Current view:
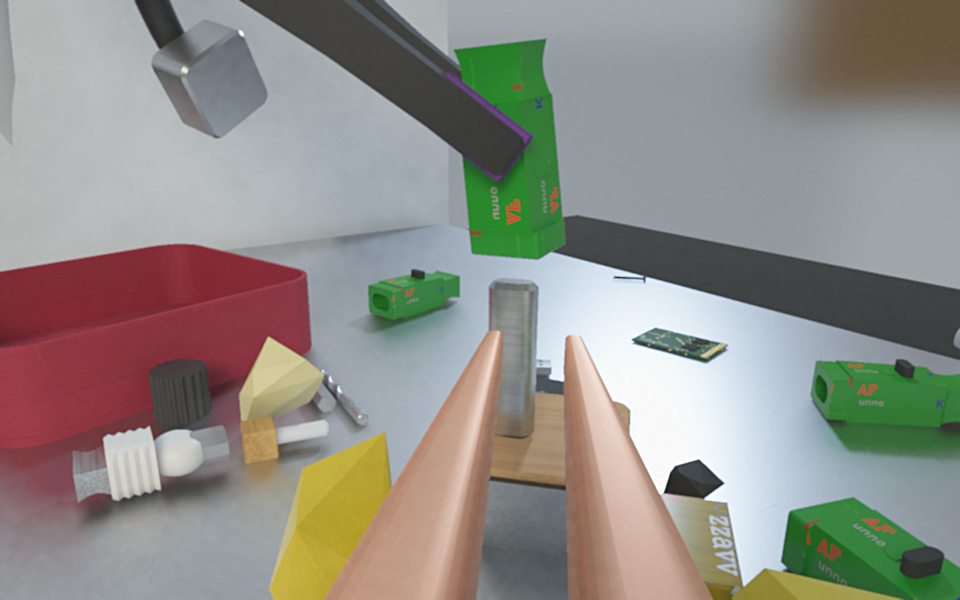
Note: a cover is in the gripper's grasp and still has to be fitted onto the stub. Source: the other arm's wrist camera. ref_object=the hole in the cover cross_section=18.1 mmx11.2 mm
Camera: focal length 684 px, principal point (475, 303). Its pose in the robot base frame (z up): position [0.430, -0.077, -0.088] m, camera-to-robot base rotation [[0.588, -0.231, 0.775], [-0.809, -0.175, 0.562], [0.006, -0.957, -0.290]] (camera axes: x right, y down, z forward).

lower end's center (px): (518, 248)
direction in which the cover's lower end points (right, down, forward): [0.11, 0.93, 0.35]
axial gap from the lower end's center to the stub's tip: 10.1 mm
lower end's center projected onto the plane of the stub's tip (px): (517, 277)
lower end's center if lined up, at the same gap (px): (514, 251)
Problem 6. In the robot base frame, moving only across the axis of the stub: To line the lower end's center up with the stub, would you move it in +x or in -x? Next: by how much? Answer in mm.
5.2 mm -x
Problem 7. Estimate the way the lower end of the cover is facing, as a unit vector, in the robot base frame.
[0.12, -0.06, -0.99]
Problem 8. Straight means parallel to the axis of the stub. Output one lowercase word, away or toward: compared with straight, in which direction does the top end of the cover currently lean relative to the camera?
toward
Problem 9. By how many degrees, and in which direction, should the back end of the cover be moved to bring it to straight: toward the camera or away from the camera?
4°, away from the camera
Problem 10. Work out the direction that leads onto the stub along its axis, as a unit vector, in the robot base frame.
[0.00, 0.00, -1.00]
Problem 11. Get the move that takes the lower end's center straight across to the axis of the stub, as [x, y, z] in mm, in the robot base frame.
[-5.2, -1.7, 0.0]
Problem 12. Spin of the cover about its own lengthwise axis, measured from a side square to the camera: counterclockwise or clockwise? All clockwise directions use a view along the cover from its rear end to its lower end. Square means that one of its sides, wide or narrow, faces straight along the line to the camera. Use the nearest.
clockwise
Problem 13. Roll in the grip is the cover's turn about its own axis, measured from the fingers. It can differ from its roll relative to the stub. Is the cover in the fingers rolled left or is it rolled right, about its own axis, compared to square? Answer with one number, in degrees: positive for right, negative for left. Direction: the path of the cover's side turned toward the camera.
-21
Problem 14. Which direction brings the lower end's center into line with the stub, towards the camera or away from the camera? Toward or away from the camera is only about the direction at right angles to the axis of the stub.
towards
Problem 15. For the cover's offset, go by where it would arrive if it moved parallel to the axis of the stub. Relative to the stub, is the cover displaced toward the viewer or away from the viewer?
Away from the viewer
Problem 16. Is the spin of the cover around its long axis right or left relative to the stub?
left
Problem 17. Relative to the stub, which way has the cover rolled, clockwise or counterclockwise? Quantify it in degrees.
21 deg clockwise
